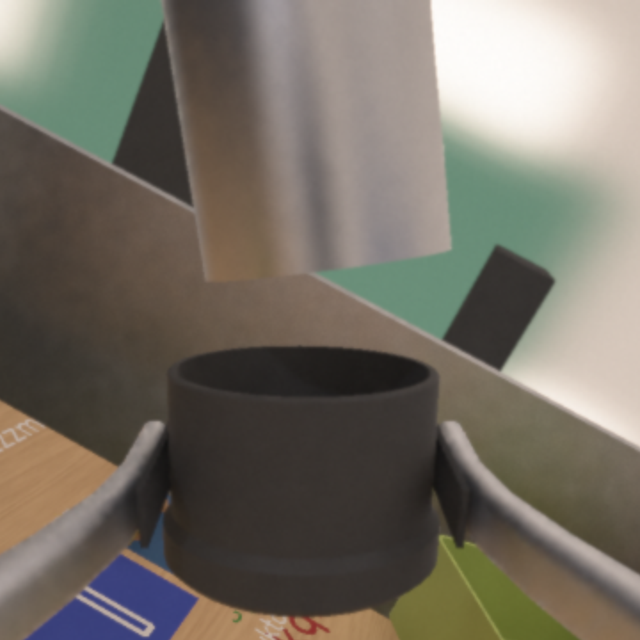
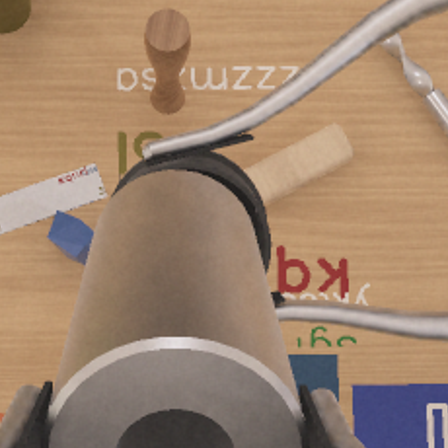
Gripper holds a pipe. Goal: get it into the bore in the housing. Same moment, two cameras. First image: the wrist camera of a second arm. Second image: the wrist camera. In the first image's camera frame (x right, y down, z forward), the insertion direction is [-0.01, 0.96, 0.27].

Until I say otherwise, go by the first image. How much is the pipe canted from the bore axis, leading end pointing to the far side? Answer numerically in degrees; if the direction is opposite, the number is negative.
-1

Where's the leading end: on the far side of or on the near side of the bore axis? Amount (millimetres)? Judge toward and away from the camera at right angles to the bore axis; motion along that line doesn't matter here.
far side, 2 mm

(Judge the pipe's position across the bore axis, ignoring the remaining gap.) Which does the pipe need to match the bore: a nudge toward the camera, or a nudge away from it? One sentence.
It needs a nudge toward the camera.
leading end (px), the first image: [327, 264]
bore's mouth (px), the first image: [303, 367]
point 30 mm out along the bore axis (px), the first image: [305, 168]
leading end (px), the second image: [174, 251]
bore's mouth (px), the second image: [186, 250]
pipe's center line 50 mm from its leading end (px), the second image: [174, 345]
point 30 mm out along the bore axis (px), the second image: [187, 277]
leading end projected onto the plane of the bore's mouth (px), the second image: [174, 238]
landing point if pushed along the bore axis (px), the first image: [324, 365]

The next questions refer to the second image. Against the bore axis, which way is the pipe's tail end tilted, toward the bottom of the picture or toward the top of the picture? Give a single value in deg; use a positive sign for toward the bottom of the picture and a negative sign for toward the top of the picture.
8

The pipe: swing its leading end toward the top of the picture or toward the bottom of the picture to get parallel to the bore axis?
down
